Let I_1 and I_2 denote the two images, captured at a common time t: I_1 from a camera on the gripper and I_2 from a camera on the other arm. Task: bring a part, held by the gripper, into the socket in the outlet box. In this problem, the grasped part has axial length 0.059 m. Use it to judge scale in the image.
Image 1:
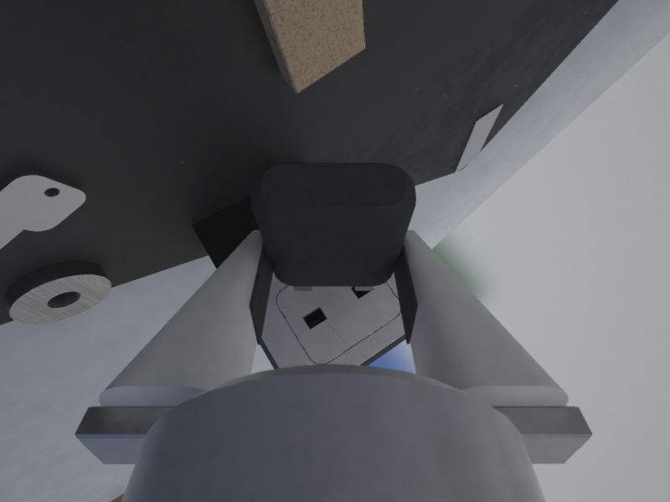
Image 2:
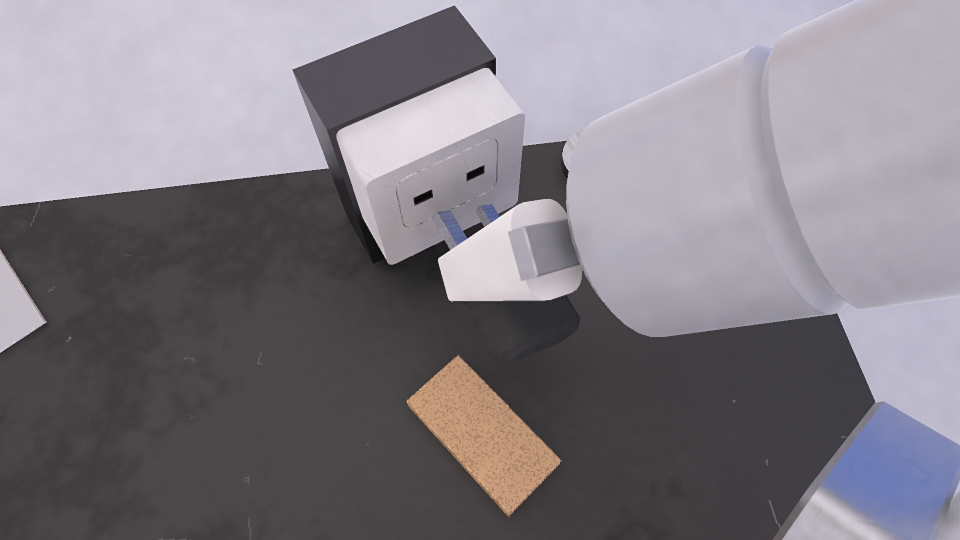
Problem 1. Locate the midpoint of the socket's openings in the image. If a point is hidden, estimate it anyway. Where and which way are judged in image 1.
(339, 302)

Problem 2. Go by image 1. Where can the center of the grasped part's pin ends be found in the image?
(333, 286)

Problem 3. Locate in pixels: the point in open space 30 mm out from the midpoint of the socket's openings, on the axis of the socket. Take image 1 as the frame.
(347, 278)

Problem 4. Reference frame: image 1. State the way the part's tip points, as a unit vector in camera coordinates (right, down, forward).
[0.00, 0.47, 0.88]

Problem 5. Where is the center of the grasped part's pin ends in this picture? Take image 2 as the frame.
(462, 210)

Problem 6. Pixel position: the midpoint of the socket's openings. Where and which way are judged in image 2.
(449, 185)

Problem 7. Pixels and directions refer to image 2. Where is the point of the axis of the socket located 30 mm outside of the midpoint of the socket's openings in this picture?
(489, 246)

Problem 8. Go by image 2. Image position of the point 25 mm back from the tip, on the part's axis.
(495, 265)

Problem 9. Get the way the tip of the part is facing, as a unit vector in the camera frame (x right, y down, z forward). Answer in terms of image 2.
[-0.49, -0.83, 0.28]

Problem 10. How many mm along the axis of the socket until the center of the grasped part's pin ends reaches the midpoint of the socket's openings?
9 mm

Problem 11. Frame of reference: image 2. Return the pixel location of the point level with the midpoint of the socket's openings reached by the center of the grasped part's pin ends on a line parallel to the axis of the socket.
(450, 192)

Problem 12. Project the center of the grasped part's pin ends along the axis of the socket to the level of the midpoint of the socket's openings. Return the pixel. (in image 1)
(331, 293)

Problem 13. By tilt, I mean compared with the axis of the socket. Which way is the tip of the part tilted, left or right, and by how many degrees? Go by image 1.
Right, 5.4 degrees

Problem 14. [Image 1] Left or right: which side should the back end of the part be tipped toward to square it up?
Right

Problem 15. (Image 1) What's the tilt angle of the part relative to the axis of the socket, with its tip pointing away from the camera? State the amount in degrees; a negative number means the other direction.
-4.9

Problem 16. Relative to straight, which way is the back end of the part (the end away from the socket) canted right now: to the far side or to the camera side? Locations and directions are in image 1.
Far side

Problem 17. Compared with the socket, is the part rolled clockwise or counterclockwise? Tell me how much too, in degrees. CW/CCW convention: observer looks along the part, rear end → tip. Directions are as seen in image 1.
33.4° clockwise

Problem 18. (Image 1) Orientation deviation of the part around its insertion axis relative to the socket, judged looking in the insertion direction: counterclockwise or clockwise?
clockwise

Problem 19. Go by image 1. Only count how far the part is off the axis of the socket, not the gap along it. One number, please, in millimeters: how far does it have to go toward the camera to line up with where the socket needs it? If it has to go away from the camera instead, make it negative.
+3 mm

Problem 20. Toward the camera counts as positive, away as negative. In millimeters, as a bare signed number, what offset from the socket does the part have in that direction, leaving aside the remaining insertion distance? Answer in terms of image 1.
-3
